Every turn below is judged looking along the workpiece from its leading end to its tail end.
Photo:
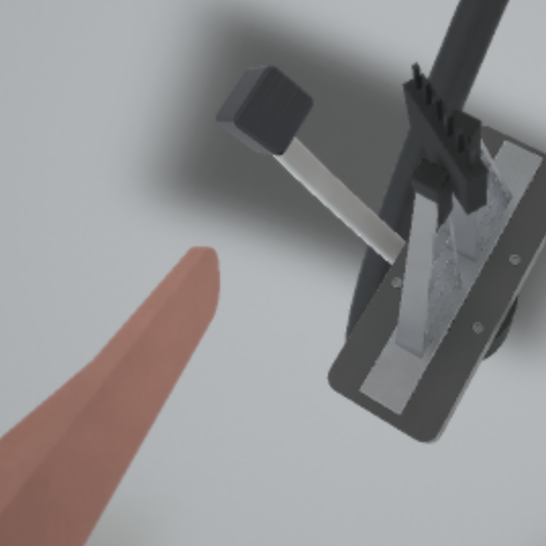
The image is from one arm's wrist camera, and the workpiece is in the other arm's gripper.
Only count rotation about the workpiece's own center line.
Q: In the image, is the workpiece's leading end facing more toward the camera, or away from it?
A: toward
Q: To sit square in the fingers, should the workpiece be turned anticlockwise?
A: yes
